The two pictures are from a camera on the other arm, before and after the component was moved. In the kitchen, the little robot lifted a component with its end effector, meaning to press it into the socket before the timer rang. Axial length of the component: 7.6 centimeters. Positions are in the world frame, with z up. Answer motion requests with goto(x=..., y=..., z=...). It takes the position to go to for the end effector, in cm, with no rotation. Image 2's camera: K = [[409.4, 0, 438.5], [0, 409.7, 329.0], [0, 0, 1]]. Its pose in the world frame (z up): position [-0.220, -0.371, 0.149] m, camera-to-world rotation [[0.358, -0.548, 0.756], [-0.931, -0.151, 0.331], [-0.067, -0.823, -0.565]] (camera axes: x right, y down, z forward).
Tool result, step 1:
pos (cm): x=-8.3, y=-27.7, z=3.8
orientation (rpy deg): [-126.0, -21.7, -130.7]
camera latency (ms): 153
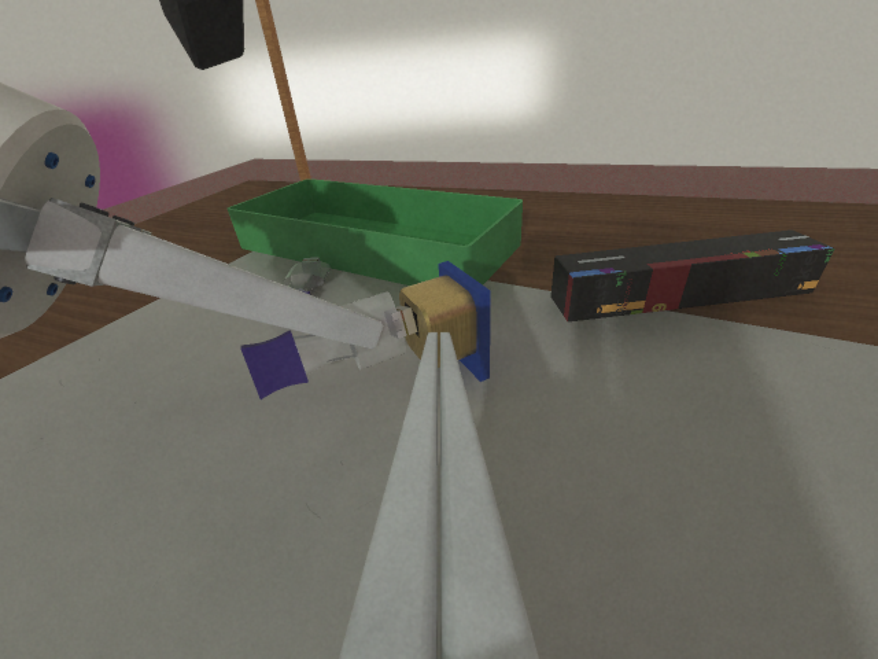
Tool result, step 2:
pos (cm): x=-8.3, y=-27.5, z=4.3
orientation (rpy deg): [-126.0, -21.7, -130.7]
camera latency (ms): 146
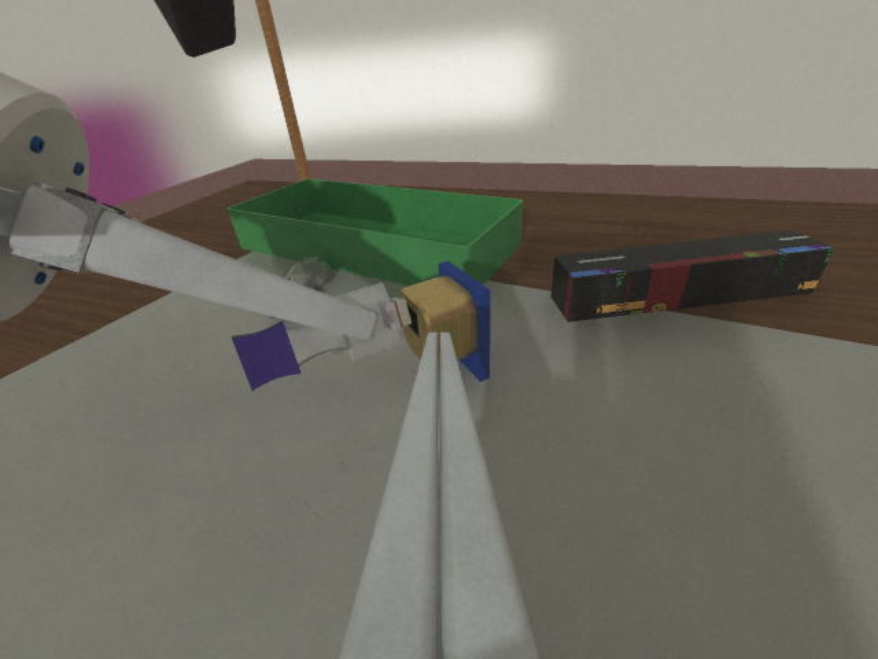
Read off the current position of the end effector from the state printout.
x=-8.3, y=-27.5, z=4.3
